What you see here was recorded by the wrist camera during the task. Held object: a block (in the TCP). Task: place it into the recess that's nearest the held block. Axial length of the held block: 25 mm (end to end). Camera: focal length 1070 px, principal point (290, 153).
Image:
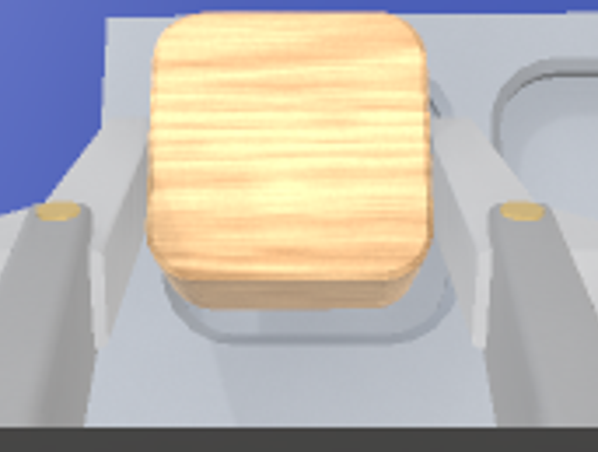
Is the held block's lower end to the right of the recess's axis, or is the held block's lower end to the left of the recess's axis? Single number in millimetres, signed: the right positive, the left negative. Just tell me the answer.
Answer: -3.1

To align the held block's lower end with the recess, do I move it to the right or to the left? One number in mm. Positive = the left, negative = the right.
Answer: -3.1

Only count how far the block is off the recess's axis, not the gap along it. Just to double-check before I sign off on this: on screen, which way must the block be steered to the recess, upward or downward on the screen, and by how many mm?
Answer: Upward, 2.2 mm

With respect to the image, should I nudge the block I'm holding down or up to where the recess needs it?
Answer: up

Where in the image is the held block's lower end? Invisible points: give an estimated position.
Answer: (292, 188)

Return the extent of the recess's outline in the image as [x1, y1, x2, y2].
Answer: [171, 68, 453, 333]

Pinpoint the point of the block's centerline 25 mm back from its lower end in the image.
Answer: (289, 139)

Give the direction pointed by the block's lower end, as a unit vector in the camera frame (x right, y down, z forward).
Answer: [0.02, 0.30, 0.95]

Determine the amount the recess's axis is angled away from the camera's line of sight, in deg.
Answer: 15°

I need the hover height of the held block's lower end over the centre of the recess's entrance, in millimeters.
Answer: 12.6 mm

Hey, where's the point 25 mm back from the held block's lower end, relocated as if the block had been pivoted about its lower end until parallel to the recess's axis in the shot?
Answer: (288, 139)

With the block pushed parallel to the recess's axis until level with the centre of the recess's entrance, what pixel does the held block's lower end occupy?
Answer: (293, 208)
